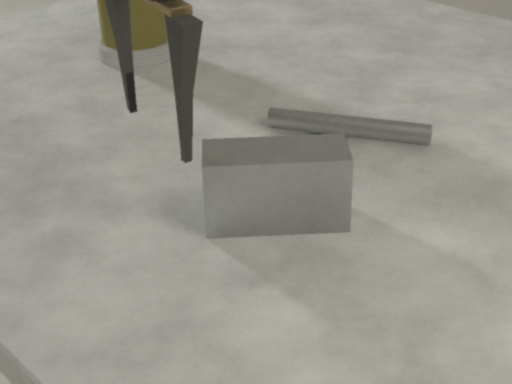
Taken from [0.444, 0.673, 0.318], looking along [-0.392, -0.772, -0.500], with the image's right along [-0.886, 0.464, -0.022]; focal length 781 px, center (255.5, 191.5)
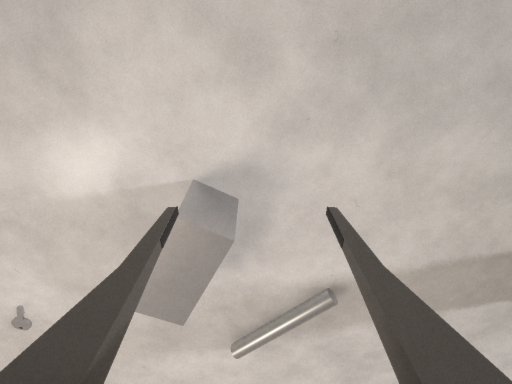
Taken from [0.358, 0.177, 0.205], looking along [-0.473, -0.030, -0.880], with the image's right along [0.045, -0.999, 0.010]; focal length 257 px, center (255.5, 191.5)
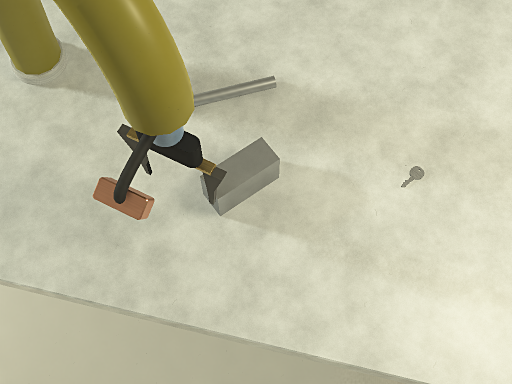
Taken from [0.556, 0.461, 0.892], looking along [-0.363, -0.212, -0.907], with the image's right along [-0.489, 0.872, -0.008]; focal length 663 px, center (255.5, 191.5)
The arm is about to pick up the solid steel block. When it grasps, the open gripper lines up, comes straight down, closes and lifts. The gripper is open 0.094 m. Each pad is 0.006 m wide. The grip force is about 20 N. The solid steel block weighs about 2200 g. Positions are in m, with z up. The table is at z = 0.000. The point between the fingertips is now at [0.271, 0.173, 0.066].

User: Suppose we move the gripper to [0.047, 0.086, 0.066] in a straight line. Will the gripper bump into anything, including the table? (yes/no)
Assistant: no
